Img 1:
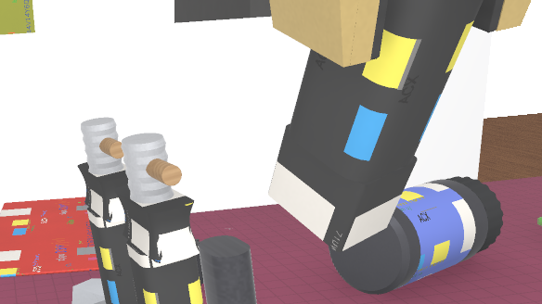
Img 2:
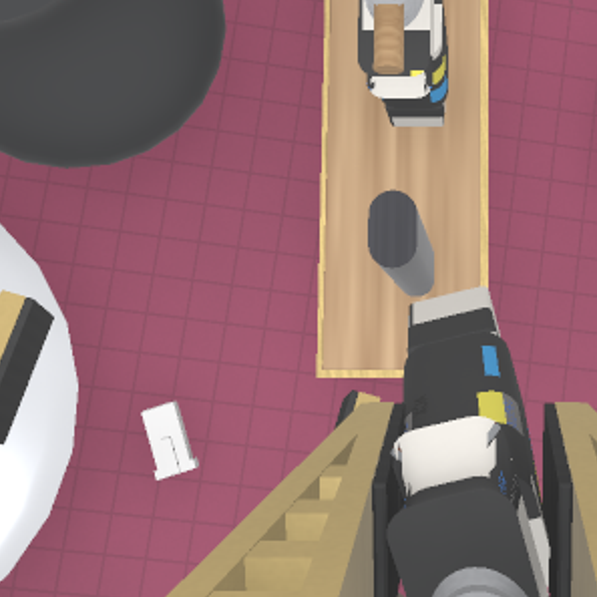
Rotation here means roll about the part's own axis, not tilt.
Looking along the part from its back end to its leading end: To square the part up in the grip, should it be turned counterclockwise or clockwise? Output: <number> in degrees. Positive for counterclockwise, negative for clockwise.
-13.6

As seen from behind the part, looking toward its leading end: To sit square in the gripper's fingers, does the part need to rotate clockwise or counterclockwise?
clockwise
